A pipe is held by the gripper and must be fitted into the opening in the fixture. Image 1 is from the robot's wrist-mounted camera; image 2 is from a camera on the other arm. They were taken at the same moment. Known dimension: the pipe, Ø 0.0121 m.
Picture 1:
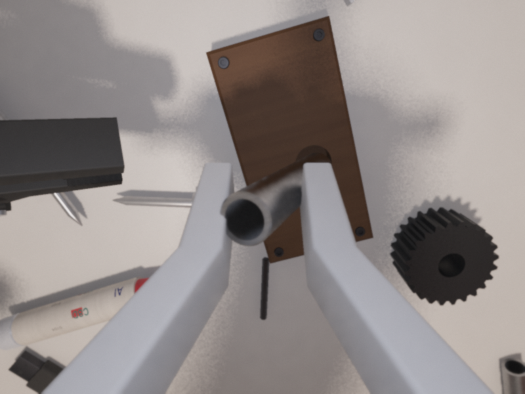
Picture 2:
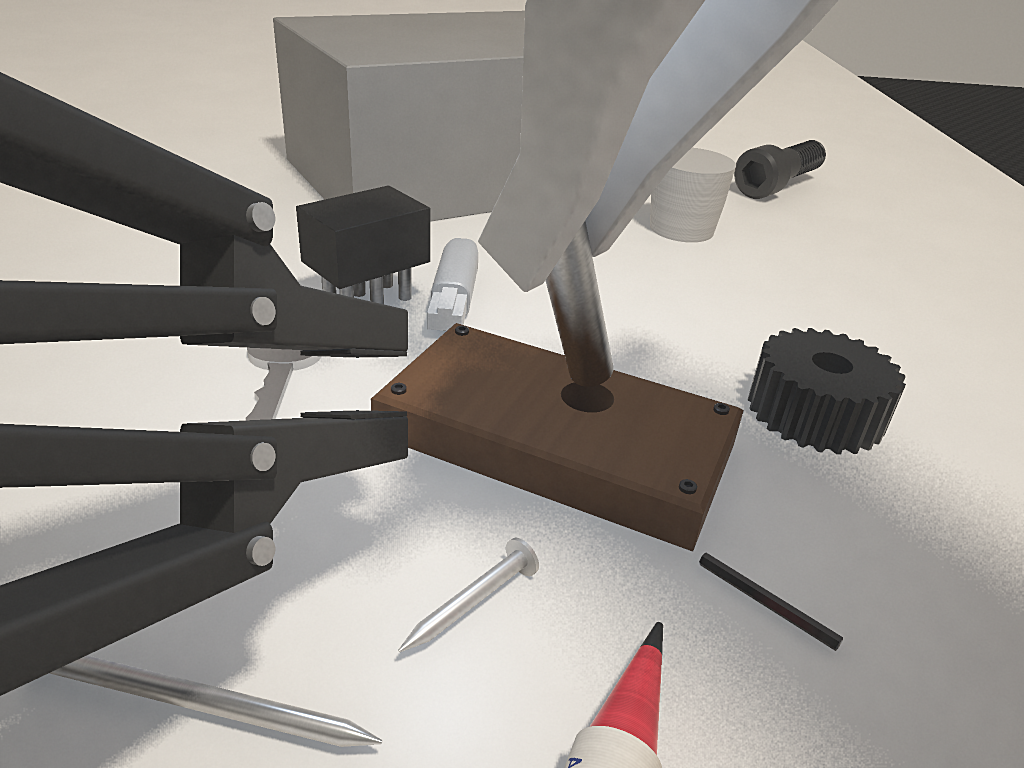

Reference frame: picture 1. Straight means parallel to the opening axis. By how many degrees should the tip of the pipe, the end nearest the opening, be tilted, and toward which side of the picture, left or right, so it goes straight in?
22° to the left

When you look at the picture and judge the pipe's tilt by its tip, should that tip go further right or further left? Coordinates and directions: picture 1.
The tip should go further left.

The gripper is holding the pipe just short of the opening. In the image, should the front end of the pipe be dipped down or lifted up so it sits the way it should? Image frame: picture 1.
up

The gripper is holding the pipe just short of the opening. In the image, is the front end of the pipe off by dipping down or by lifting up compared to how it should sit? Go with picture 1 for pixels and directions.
down
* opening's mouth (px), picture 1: [313, 163]
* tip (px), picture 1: [316, 168]
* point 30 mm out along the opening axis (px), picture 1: [326, 183]
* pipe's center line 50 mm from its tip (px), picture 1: [271, 200]
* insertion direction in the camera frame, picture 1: [-0.01, -0.30, 0.95]
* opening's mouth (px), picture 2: [587, 396]
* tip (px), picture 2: [591, 369]
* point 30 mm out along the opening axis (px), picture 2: [601, 301]
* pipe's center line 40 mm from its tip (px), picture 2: [566, 257]
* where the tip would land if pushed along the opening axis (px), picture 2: [587, 396]
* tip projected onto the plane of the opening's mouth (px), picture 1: [313, 163]

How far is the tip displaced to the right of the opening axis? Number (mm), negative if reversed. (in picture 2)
0
